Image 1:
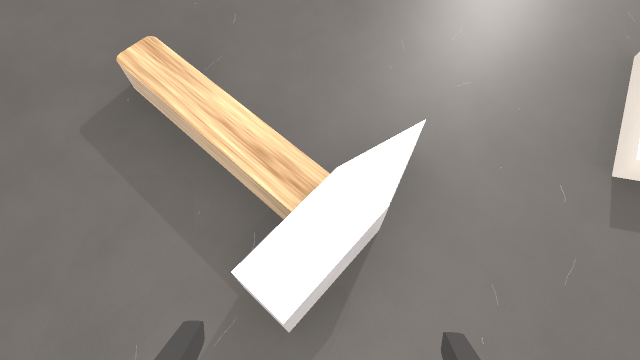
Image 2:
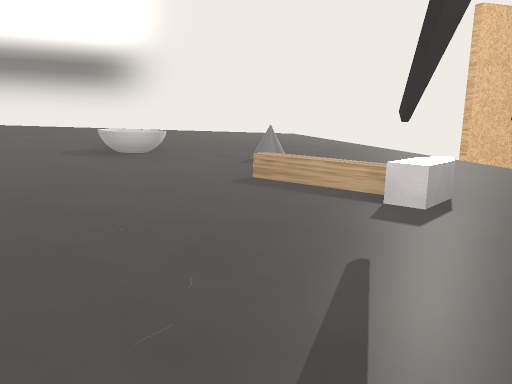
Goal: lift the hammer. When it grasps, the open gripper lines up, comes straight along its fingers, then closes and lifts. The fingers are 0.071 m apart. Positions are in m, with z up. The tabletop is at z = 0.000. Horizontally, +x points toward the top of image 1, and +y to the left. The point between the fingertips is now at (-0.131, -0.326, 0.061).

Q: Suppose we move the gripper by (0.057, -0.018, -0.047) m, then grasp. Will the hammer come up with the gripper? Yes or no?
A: No
